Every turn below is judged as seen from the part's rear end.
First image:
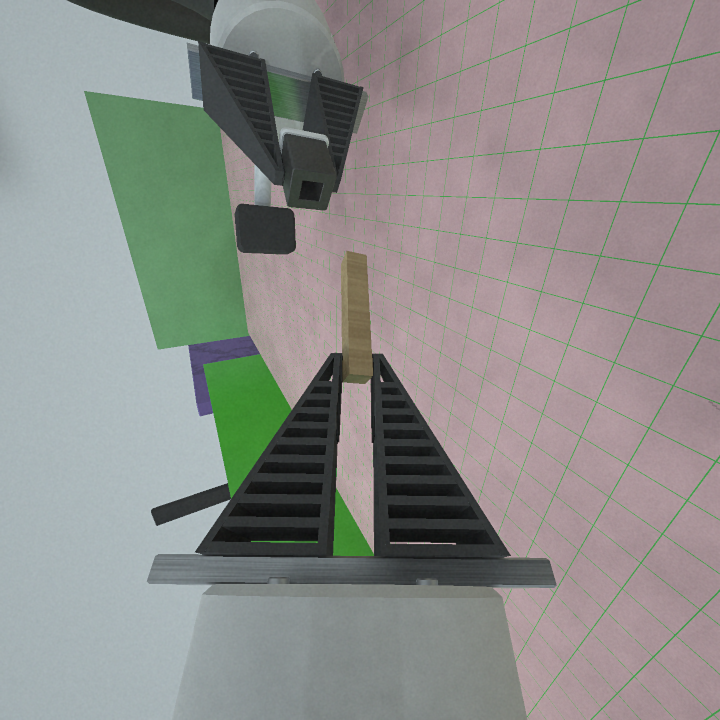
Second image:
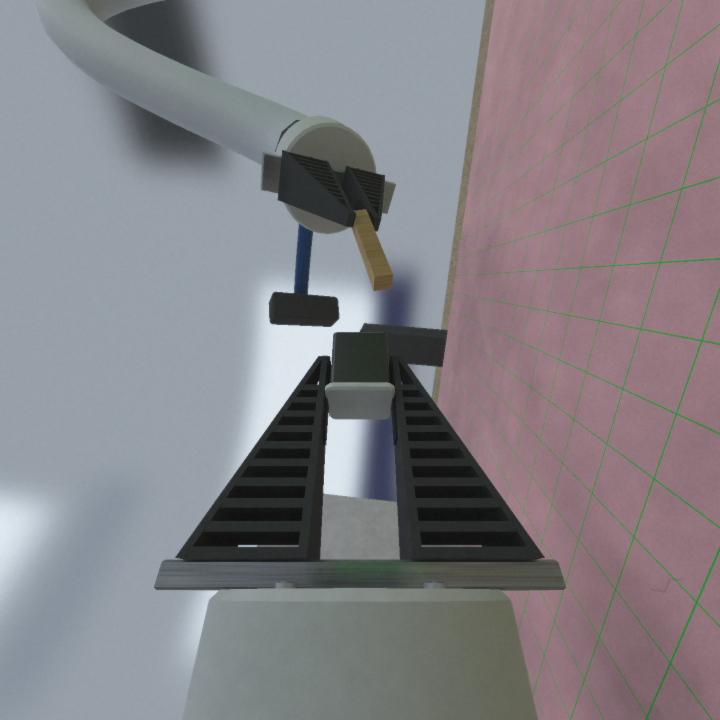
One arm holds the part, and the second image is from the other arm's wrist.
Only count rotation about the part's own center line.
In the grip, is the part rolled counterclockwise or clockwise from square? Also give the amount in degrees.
18° clockwise

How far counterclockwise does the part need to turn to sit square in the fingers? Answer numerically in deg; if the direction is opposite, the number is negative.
+18
